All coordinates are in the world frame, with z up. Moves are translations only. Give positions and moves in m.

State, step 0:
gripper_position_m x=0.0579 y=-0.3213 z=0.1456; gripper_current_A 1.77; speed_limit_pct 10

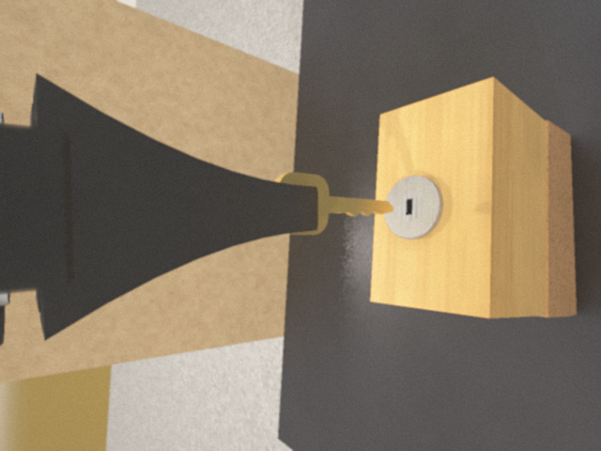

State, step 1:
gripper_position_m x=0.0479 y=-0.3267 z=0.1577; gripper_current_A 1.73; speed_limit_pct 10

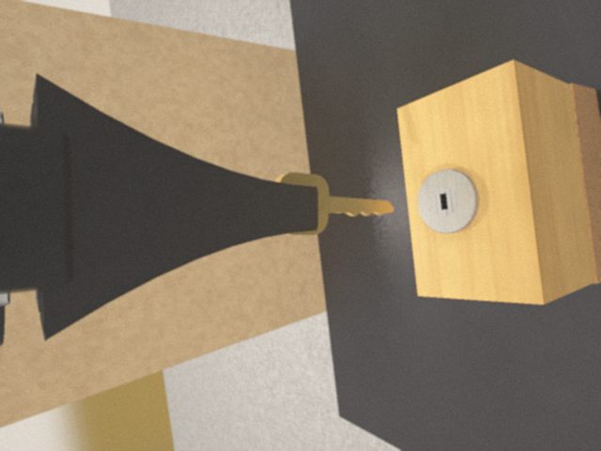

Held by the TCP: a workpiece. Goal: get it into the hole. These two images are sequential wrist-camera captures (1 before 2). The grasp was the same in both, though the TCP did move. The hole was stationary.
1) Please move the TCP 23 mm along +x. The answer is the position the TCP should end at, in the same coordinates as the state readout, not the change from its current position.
x=0.0709 y=-0.3267 z=0.1577

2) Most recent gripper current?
1.73 A
